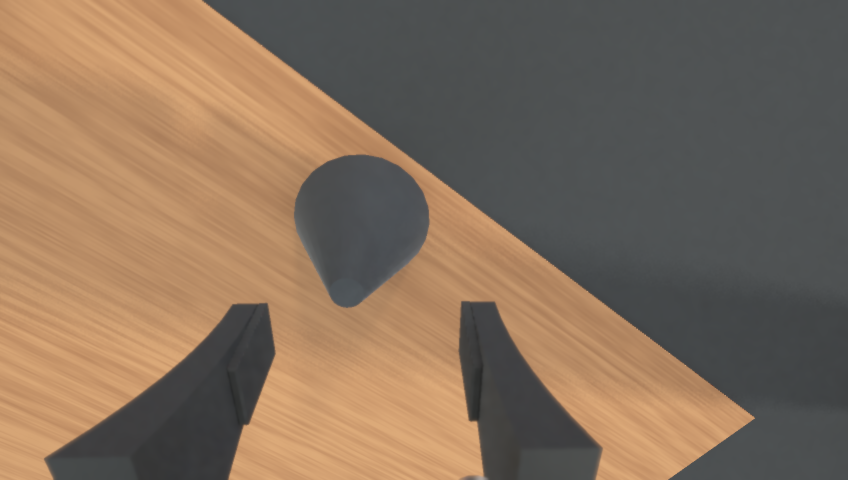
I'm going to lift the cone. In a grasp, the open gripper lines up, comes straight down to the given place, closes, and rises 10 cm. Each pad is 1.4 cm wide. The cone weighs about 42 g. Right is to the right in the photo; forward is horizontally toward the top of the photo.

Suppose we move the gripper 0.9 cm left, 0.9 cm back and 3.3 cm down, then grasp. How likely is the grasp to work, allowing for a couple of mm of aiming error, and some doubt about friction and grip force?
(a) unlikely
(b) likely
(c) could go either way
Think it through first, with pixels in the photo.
Open fingertips: (272, 286) and (417, 285)
Their height above the table: 5.0 cm
Way in: clear.
The fingers overlap it by 0.4 cm from their tips.
Width at the pads: 1.2 cm
Once gripped, the pads press on it about 20° from head-on.
Weight: about 42 g
Center of mass: (358, 238), 0.0 cm horizontally from the middle of where it's gripped
The pads can hold that.
Answer: b

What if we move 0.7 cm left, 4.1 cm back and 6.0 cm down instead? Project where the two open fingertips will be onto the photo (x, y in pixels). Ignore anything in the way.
(307, 321) and (421, 320)

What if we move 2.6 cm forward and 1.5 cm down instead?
(274, 199) and (456, 198)

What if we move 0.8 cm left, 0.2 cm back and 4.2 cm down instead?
(283, 253) and (422, 252)

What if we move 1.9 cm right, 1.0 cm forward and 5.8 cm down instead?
(370, 197) and (501, 196)

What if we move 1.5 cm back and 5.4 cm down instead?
(317, 270) and (443, 269)

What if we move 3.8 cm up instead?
(212, 471) and (481, 465)

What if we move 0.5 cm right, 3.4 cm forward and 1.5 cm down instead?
(289, 165) and (478, 165)

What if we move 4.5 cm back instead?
(295, 464) and (454, 461)
